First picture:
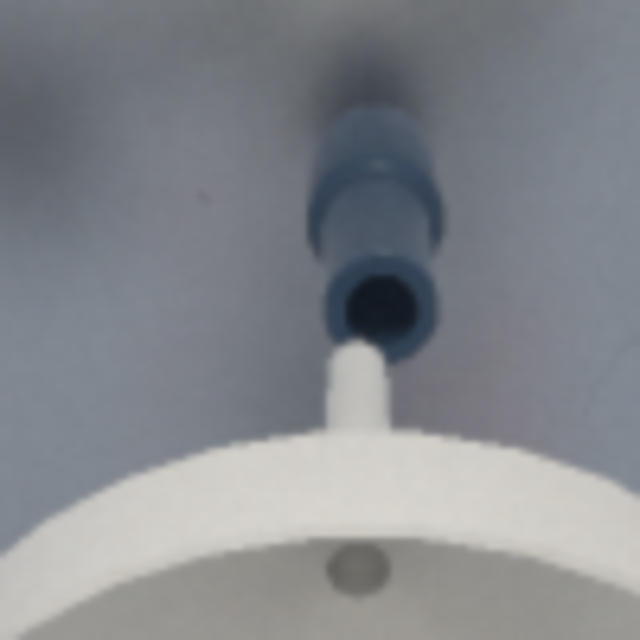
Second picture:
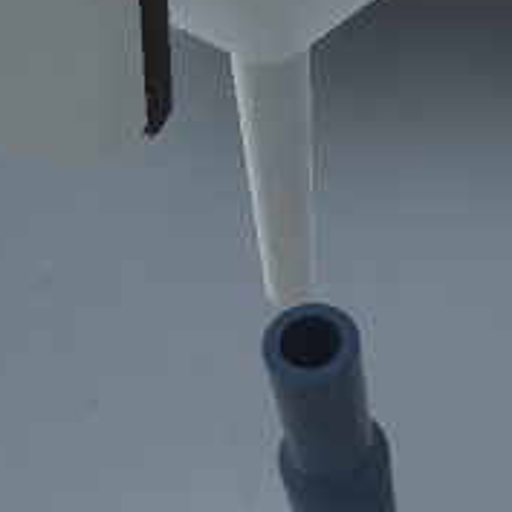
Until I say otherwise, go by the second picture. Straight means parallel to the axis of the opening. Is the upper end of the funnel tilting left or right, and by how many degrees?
Right, 3 degrees
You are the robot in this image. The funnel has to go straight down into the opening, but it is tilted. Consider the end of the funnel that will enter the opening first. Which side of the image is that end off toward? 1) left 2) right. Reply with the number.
1
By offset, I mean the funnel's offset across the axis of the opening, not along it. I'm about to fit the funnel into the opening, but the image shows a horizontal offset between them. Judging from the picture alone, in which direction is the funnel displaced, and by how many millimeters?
Left, 1 mm.
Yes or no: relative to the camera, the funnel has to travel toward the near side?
No
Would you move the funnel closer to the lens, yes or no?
No
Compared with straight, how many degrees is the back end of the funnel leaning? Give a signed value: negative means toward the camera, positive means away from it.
-2°
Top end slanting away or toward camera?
toward
